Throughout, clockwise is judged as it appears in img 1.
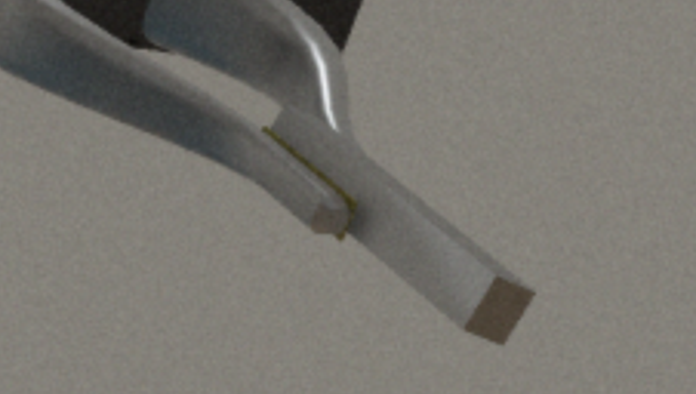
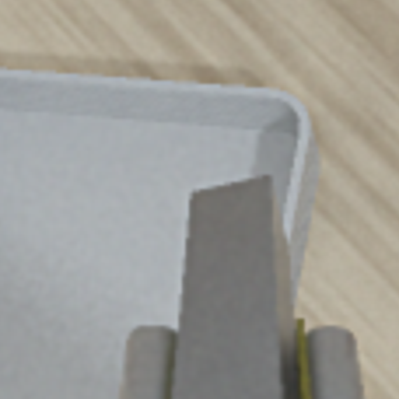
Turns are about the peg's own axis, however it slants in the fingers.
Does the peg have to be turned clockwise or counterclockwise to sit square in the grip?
Counterclockwise
